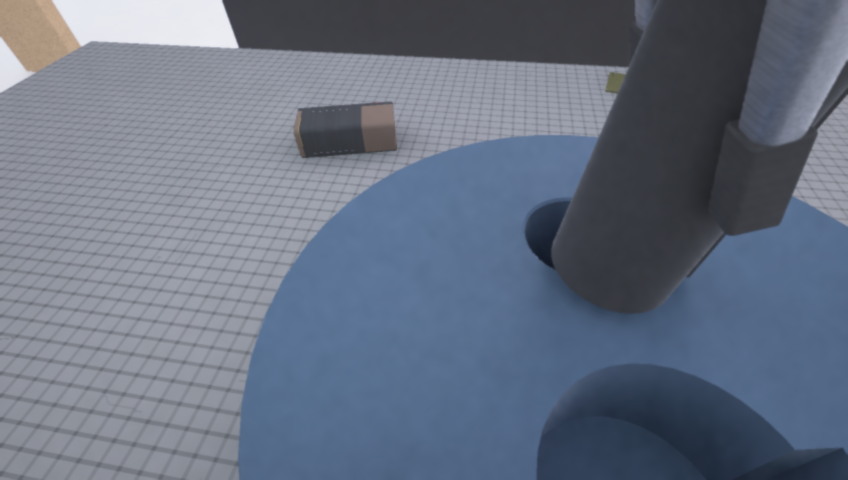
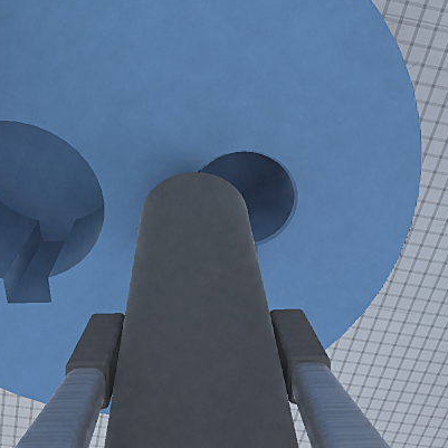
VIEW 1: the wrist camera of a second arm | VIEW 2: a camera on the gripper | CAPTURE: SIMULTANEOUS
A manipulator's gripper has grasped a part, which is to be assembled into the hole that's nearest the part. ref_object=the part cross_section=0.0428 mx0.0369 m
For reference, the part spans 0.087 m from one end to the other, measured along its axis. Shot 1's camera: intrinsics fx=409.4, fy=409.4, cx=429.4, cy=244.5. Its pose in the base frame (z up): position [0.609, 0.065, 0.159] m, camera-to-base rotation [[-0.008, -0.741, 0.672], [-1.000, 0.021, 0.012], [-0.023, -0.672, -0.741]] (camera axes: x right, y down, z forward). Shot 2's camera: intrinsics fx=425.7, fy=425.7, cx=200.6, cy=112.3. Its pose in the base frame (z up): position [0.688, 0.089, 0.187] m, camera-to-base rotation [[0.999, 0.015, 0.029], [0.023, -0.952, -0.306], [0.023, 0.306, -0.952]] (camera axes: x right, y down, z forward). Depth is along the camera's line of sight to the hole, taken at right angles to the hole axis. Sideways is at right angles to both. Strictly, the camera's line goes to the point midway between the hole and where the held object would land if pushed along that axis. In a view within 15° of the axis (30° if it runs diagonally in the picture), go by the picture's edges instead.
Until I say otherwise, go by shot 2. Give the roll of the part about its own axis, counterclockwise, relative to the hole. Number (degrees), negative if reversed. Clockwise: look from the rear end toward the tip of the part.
0
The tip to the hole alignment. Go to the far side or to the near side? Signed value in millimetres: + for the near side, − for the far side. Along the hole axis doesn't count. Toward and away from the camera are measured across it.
2.2
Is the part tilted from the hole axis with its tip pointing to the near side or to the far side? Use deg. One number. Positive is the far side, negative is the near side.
-6
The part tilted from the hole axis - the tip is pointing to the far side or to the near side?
Near side
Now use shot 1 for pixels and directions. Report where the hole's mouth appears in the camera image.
(578, 234)
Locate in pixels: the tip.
(609, 264)
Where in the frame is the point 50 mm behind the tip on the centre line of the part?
(696, 122)
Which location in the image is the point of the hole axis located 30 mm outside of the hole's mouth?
(603, 164)
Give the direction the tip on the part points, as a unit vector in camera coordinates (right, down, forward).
[-0.07, 0.68, 0.73]
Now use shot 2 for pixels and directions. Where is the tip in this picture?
(194, 218)
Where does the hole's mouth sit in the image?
(242, 201)
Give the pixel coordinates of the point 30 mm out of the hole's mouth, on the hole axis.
(254, 254)
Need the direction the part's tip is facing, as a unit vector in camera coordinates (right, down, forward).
[-0.03, -0.40, 0.92]
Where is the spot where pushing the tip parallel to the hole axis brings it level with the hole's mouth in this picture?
(194, 212)
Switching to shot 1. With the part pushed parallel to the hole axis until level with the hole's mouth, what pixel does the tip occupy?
(606, 271)
